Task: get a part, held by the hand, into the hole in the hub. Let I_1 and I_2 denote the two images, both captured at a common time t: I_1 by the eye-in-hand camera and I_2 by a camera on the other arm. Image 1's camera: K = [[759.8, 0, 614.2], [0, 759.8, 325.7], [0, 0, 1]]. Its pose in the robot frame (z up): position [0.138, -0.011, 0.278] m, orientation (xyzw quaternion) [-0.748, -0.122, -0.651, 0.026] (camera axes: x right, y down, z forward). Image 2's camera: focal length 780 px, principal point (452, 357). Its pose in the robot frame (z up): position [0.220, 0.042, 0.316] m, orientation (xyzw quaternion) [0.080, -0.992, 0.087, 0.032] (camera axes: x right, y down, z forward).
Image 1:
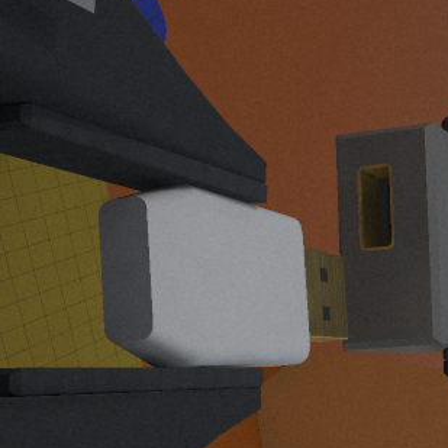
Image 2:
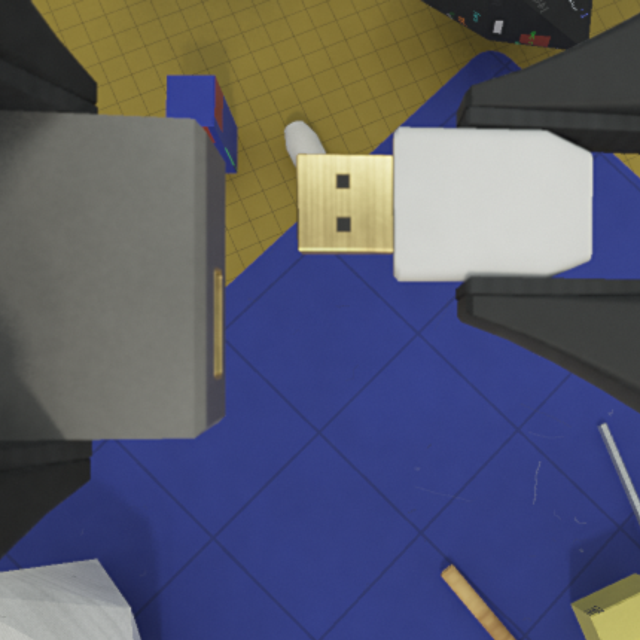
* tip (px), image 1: (332, 299)
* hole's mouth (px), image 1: (375, 207)
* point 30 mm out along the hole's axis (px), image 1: (244, 155)
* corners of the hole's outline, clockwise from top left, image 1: (359, 169), (389, 166), (392, 245), (362, 248)
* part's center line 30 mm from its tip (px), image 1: (179, 277)
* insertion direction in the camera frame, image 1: [0.21, 0.05, 0.98]
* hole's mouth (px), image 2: (218, 323)
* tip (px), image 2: (298, 204)
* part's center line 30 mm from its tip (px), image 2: (533, 207)
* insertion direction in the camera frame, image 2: [-0.99, 0.00, -0.14]
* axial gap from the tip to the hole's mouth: 9.4 mm
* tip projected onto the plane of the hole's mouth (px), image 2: (220, 202)
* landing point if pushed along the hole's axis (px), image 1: (366, 304)

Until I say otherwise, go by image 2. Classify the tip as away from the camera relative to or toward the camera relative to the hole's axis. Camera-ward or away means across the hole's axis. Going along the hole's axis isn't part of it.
away

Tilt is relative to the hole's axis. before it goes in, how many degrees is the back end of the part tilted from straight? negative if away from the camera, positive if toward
+2°

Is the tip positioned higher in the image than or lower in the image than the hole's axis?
higher

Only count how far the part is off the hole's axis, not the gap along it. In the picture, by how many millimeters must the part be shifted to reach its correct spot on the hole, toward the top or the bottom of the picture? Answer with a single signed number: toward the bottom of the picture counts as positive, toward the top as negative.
+14.8 mm

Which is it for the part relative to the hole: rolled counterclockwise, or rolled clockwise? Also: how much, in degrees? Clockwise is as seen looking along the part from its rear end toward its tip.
counterclockwise, 2°

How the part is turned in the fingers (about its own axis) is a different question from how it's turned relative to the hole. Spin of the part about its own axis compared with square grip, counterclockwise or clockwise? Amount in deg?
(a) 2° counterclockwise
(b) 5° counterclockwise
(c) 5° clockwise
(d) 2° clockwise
b

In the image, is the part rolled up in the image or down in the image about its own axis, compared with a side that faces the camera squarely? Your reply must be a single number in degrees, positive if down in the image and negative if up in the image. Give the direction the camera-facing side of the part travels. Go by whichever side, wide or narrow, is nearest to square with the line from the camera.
-8

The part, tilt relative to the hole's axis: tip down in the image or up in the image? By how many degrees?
down, 1°

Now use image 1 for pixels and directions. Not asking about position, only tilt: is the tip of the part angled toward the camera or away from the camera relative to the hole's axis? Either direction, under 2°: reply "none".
away

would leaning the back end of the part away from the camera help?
yes
